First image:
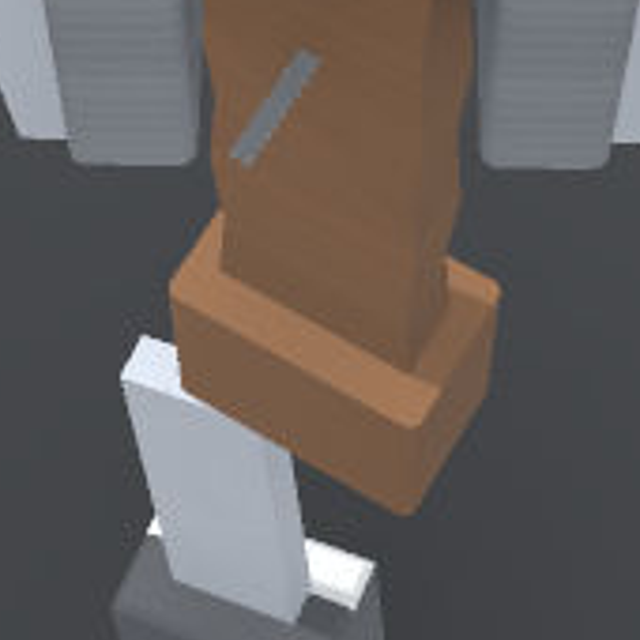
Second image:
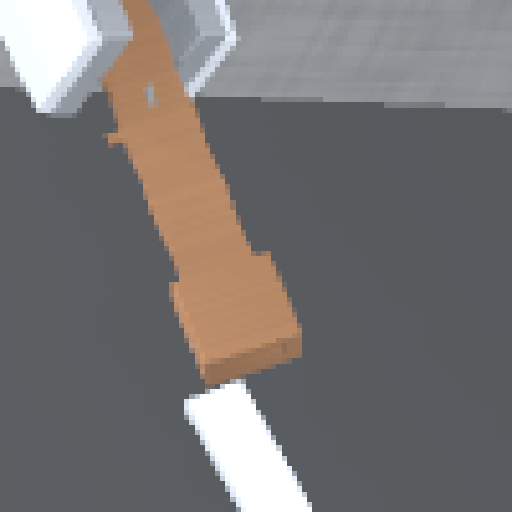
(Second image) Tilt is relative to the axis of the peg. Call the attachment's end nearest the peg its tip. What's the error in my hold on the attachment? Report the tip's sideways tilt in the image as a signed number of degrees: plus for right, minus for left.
-6.5°

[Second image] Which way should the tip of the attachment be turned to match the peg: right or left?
Right

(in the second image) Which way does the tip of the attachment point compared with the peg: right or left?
Left

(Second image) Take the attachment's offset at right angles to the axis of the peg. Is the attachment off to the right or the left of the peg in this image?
The right

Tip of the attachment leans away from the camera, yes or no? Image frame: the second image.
Yes

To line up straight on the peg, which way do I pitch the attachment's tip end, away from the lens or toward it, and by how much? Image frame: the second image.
Toward the lens, 2.3°

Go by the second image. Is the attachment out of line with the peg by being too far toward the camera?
No

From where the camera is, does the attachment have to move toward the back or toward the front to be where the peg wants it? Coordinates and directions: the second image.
front
